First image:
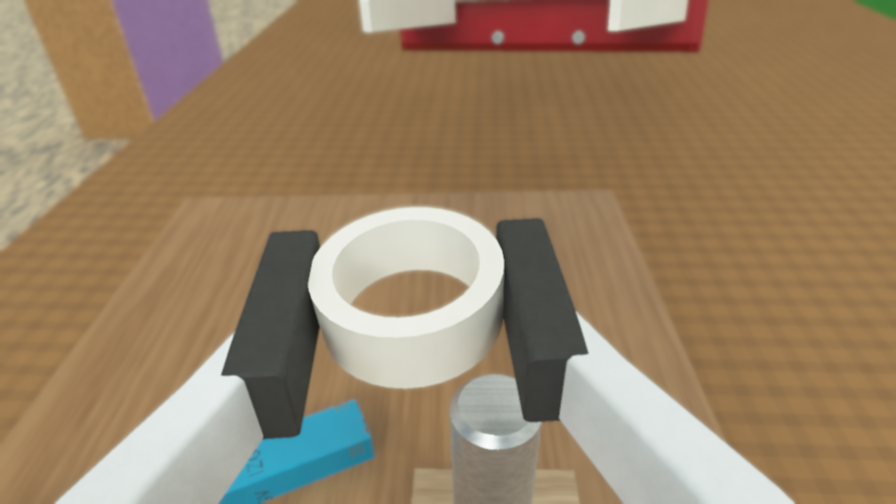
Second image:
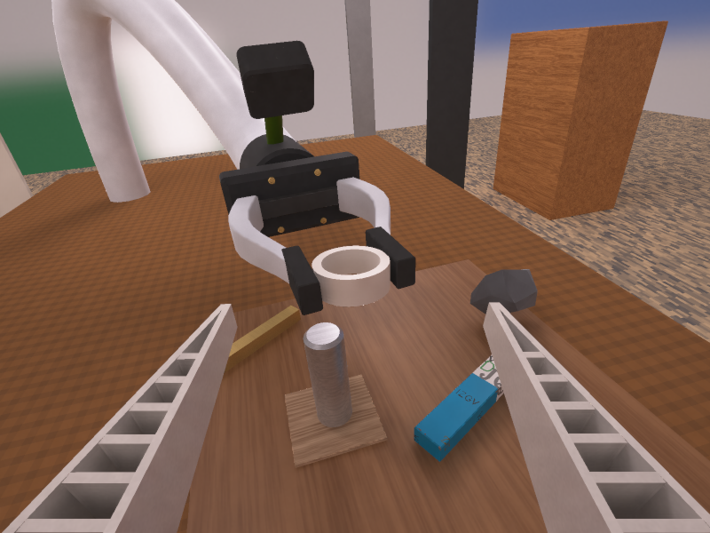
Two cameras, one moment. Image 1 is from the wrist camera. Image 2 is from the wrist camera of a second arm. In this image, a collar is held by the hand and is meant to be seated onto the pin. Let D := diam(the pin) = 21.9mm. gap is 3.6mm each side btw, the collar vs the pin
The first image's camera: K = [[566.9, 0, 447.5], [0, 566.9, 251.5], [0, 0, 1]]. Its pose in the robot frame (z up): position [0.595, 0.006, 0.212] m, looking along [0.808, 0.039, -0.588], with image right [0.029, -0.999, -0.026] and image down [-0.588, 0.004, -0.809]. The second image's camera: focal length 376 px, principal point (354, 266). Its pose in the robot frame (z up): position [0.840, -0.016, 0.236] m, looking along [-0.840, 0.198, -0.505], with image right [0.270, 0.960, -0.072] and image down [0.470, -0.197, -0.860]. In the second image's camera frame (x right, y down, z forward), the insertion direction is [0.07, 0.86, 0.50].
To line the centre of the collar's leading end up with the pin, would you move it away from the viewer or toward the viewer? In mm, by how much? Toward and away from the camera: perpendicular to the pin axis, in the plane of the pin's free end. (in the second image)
Toward, 1.1 mm

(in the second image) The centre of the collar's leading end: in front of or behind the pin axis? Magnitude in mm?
Behind, 1.1 mm

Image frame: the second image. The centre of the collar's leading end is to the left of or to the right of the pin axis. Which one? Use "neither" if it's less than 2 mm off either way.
Right

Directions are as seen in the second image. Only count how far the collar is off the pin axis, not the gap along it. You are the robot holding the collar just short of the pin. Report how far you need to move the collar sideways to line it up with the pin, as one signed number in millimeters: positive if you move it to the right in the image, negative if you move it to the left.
-18.1 mm

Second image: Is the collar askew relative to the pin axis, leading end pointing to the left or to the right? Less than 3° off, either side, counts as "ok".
ok

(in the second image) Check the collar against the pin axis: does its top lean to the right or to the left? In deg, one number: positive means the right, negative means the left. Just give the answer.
1

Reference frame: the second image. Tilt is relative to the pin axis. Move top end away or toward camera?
toward

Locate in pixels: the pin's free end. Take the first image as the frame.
(496, 403)

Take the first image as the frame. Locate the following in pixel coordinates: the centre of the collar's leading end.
(413, 315)

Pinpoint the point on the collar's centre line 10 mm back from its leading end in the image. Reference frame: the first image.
(408, 280)

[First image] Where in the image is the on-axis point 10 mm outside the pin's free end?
(497, 374)

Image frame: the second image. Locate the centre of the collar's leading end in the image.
(352, 286)

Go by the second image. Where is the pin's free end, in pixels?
(323, 333)

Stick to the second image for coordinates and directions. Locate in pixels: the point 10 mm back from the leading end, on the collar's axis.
(351, 269)

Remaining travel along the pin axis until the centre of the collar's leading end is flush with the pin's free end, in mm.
26.4 mm

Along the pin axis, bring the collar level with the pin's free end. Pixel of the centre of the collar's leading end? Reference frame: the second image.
(356, 327)

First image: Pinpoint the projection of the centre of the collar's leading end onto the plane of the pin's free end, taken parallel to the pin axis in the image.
(420, 397)

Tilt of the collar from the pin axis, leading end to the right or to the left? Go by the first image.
Right

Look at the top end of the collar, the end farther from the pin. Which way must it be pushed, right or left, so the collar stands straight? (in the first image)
Right

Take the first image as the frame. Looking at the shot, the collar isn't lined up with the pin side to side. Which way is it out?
Left

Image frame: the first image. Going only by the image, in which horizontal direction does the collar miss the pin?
Leftward
